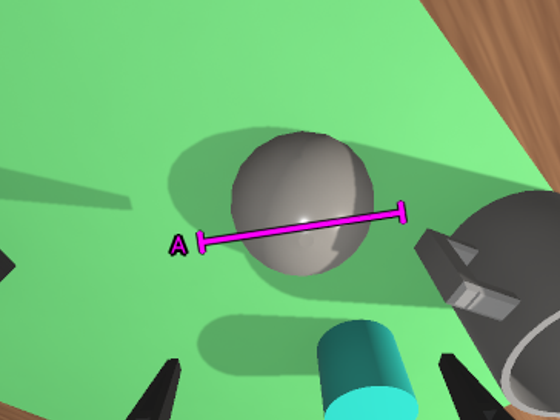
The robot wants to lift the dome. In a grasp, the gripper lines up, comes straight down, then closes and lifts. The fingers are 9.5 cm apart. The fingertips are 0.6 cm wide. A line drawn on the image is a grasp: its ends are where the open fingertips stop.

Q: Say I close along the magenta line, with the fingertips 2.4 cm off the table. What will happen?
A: It slips out of the fingers as they lift.
